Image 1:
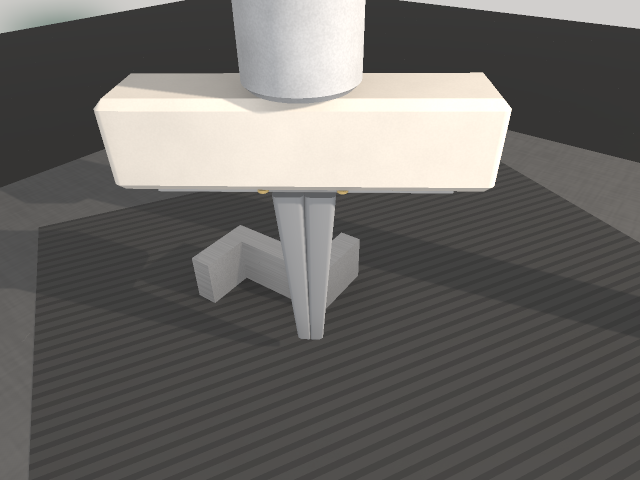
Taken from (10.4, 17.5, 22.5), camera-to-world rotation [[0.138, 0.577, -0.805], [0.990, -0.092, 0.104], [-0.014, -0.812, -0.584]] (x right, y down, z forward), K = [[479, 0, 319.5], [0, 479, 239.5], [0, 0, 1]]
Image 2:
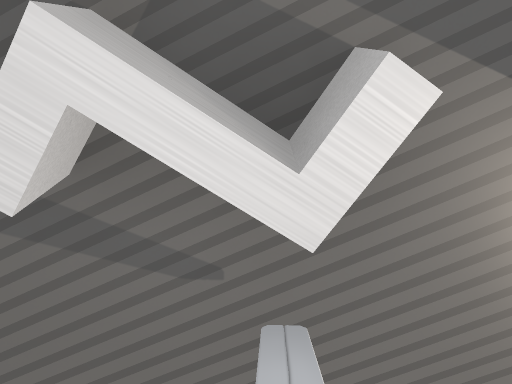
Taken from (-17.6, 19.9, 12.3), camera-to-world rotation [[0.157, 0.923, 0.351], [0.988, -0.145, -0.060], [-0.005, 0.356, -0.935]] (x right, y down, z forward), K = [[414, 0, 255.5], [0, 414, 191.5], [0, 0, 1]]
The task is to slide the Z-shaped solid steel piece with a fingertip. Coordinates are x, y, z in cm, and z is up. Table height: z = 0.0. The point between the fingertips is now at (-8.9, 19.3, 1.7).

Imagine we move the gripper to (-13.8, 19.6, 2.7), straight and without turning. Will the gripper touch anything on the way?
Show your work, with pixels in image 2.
Path of the gripper's tip: (283, 330) to (272, 195)
Height above the table: 1.7 cm to 2.7 cm
After 3.6 cm, a finger hits the Z-shaped solid steel piece at (306, 248).
Answer: Yes
